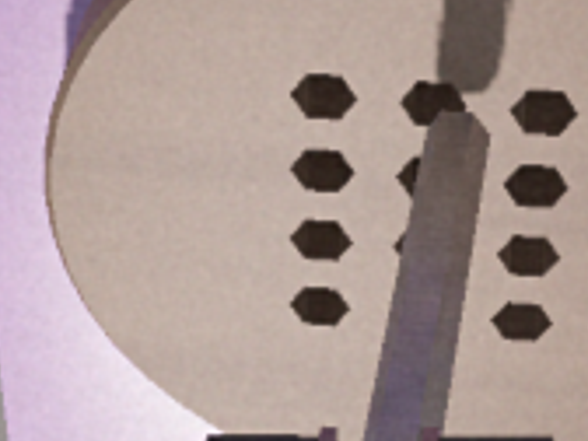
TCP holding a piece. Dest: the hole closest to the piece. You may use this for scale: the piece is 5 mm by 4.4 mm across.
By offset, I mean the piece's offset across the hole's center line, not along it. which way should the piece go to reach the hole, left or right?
left
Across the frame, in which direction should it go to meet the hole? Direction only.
left
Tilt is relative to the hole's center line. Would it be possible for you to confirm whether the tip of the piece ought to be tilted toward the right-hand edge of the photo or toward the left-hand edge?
It ought to be tilted toward the left-hand edge.
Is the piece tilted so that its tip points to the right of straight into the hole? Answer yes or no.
yes
